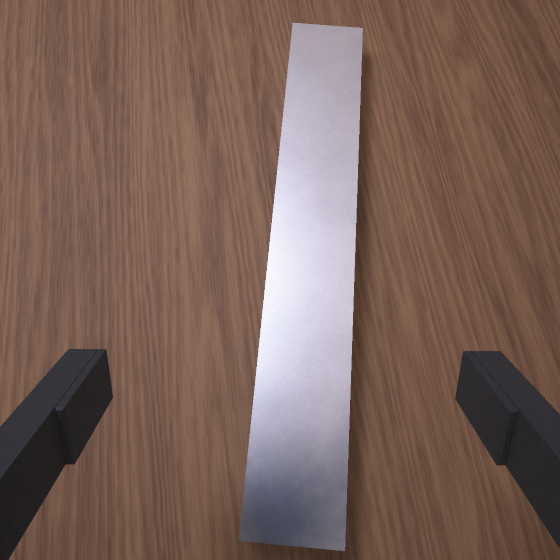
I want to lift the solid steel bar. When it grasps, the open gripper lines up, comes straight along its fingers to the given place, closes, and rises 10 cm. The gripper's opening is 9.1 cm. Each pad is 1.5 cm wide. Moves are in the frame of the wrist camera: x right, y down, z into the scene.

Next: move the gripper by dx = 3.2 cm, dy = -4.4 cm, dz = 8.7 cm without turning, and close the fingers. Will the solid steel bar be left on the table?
No
